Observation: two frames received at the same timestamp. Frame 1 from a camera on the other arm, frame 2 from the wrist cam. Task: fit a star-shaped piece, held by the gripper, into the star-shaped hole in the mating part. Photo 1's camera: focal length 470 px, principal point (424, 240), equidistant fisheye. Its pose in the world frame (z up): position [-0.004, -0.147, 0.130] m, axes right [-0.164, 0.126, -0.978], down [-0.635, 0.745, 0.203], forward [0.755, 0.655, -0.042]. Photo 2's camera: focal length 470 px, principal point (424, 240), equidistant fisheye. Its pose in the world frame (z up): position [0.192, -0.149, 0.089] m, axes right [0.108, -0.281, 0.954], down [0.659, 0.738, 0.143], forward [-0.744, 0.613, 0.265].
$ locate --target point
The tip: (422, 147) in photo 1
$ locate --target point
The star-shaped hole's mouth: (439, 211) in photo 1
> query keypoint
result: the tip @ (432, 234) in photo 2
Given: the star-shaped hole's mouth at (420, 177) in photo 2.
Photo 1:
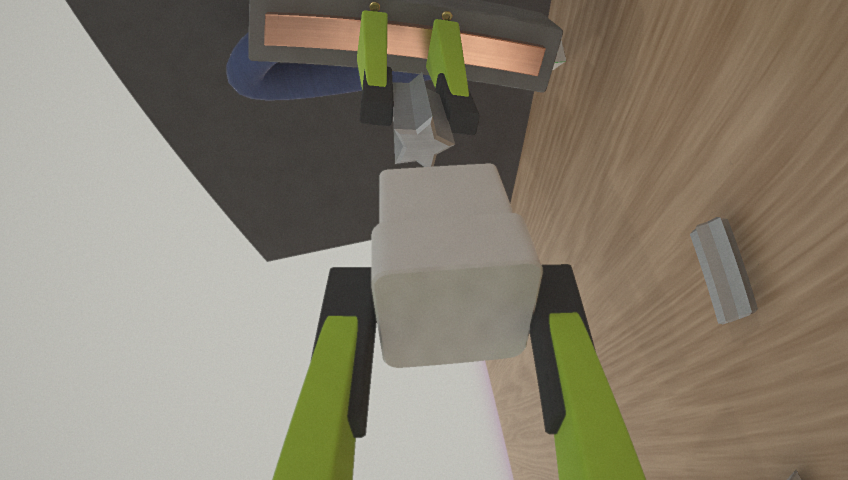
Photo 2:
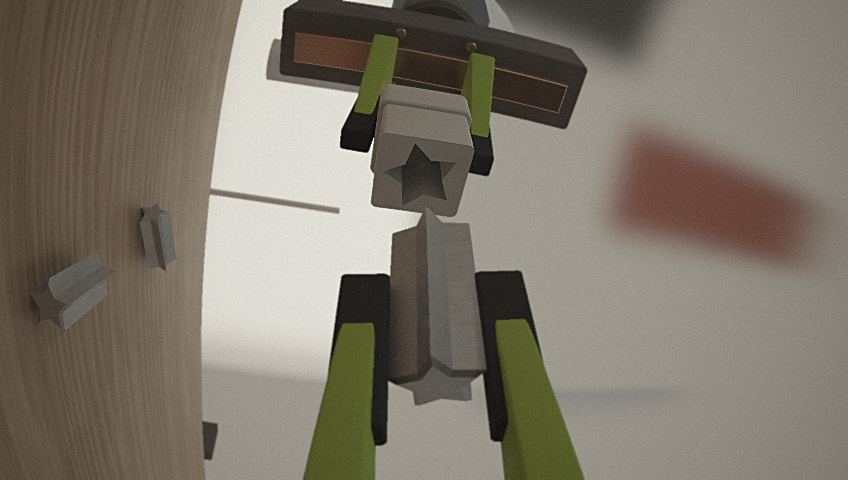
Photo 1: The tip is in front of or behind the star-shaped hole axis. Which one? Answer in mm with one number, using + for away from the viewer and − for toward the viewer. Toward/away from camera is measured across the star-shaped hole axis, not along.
-2.1
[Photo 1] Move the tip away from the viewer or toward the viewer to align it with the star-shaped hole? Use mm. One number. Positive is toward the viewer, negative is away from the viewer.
-2.1
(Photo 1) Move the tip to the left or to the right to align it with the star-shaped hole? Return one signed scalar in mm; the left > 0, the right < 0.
-1.6
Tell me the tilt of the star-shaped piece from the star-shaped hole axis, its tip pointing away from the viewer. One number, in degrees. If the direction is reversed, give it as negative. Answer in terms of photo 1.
-2
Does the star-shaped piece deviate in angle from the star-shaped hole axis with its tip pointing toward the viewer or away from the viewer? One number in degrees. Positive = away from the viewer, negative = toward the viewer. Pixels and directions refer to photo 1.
-2
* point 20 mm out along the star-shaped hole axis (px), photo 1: (431, 166)
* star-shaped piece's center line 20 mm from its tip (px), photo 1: (417, 118)
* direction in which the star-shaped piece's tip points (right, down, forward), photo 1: [0.08, 0.62, -0.78]
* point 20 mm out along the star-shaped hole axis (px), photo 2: (422, 220)
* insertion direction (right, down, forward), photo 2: [-0.02, -0.64, 0.76]
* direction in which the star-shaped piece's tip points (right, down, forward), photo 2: [-0.02, -0.67, 0.74]
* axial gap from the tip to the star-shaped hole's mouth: 27.5 mm
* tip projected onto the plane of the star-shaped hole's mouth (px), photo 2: (428, 172)
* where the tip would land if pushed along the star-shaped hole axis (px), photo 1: (431, 205)
